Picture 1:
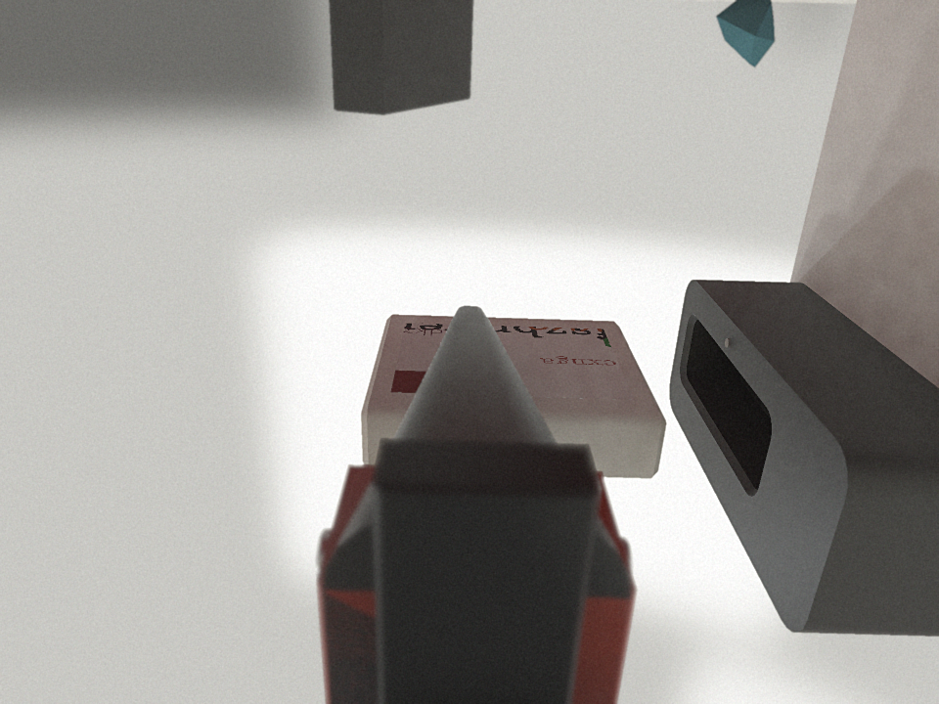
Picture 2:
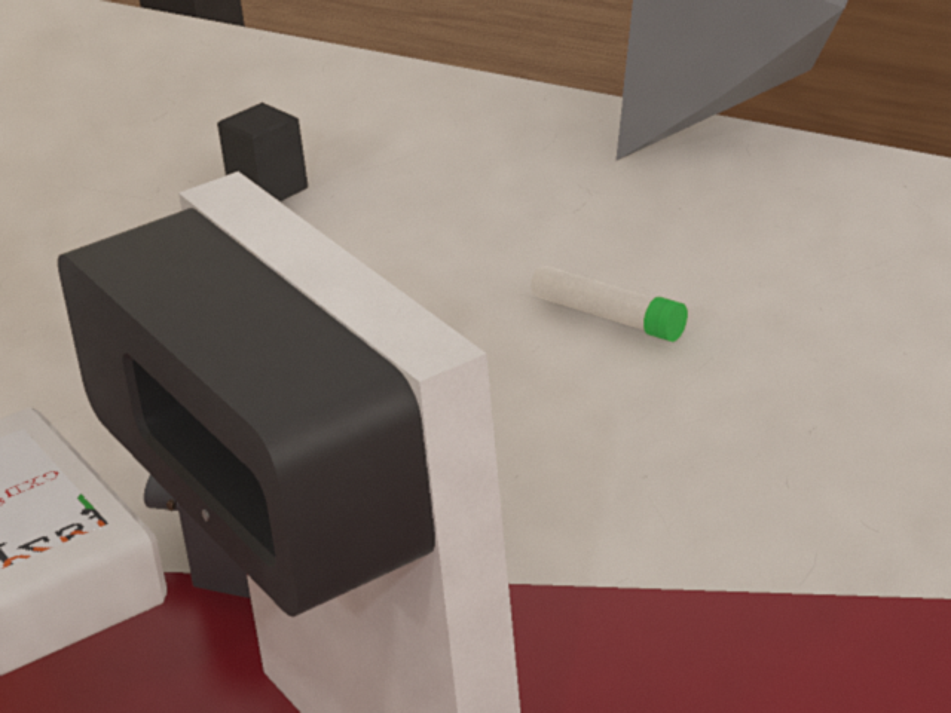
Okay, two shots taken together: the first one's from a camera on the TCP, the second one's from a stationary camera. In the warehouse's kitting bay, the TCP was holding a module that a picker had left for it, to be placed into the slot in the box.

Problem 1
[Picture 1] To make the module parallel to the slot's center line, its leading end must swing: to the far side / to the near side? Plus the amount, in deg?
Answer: 0°
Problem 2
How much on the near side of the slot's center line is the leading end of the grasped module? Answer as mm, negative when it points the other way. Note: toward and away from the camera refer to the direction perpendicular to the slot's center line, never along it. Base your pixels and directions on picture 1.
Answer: -0.1
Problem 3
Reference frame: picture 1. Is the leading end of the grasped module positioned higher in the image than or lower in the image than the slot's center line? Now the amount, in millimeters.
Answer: 0.3 mm higher
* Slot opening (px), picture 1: (717, 394)
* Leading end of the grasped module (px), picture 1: (636, 390)
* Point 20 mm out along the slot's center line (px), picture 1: (625, 391)
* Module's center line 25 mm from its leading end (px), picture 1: (521, 387)
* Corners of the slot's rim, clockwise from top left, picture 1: (690, 315), (771, 421), (753, 496), (680, 374)
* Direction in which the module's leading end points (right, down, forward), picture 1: [1.00, 0.03, 0.01]
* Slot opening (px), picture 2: (195, 456)
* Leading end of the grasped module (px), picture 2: (100, 498)
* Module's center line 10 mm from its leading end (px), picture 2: (44, 521)
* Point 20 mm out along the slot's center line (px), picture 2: (86, 501)
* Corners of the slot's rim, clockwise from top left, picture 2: (123, 354), (260, 484), (274, 567), (139, 431)
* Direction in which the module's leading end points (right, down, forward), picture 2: [0.83, -0.35, 0.43]
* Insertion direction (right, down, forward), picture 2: [0.83, -0.35, 0.43]
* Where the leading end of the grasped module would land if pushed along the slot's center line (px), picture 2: (196, 457)
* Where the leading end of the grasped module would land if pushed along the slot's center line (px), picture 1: (717, 393)
